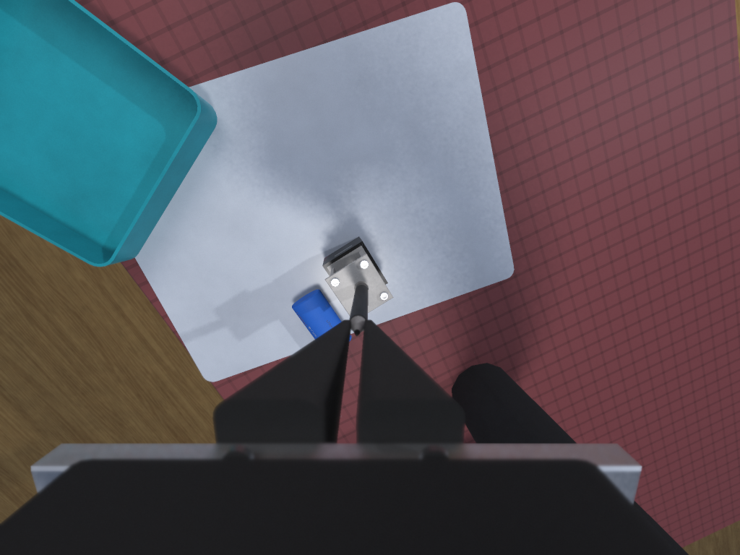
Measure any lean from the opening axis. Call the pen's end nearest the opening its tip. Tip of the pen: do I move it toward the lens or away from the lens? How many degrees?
Toward the lens, 4°

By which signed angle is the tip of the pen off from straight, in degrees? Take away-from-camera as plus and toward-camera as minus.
+4°

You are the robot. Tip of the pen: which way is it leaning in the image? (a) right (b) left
a

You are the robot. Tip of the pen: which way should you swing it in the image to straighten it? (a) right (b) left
b
